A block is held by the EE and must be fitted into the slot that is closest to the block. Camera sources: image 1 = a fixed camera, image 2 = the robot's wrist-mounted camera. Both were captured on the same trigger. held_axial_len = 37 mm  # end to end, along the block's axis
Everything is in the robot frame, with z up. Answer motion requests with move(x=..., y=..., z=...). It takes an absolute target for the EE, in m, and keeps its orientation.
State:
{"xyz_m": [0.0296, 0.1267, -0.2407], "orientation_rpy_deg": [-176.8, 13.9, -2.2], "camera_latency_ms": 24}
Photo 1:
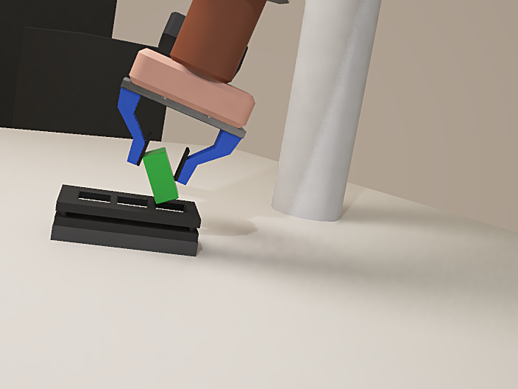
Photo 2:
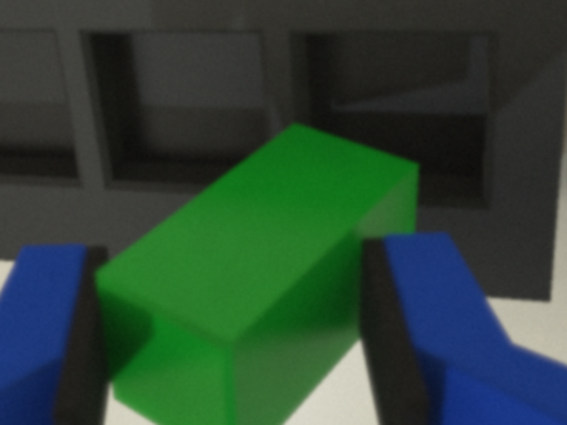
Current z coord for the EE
-0.2407

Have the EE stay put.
move(x=0.0296, y=0.1267, z=-0.2407)
